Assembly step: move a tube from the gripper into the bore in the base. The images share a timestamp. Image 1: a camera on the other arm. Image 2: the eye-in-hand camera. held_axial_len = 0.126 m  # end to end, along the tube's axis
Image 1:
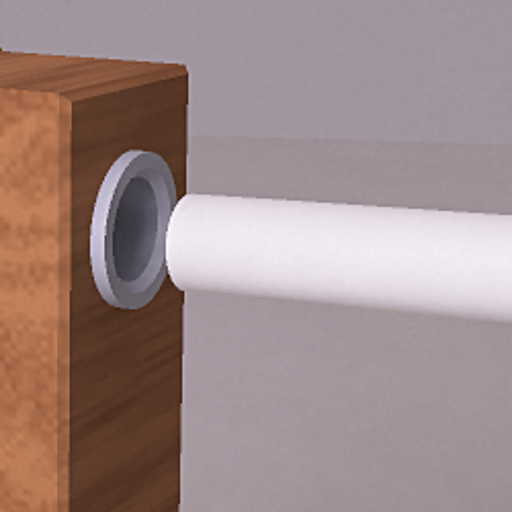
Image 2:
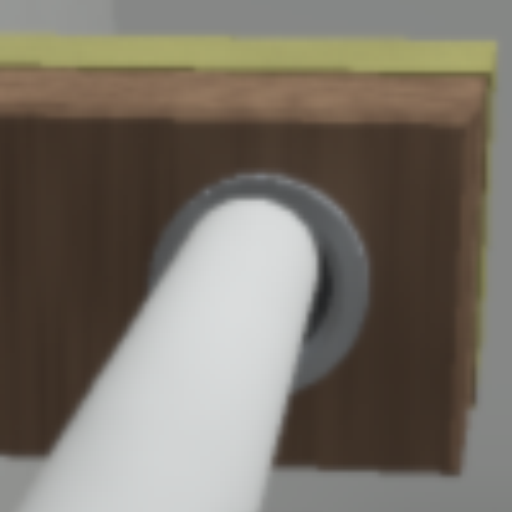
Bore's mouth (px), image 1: [142, 230]
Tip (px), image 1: [188, 242]
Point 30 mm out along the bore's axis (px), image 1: [368, 259]
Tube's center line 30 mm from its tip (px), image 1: [425, 262]
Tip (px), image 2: [249, 267]
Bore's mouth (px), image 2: [257, 289]
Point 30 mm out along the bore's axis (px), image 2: [216, 358]
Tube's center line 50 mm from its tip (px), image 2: [203, 375]
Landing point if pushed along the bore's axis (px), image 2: [259, 251]
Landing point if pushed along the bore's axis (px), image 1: [129, 234]

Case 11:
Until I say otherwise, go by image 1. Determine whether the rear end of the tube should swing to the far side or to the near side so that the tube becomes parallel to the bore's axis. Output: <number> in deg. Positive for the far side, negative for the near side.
2

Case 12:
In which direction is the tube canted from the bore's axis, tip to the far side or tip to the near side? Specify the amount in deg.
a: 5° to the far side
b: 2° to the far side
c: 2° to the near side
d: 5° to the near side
b

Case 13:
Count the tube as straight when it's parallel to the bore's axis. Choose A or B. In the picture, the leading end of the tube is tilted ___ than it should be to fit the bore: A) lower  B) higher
A

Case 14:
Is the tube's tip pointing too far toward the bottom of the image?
Yes

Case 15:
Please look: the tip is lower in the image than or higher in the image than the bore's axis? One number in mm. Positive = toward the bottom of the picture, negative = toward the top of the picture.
1

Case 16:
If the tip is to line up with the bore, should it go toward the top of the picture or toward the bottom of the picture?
Up

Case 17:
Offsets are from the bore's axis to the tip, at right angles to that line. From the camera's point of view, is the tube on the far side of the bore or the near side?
The near side

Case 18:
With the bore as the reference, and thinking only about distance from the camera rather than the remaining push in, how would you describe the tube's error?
Closer to the camera than the target

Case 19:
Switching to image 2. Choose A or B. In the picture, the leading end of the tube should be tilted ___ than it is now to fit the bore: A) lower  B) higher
B

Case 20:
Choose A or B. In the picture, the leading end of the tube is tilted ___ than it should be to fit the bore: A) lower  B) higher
A
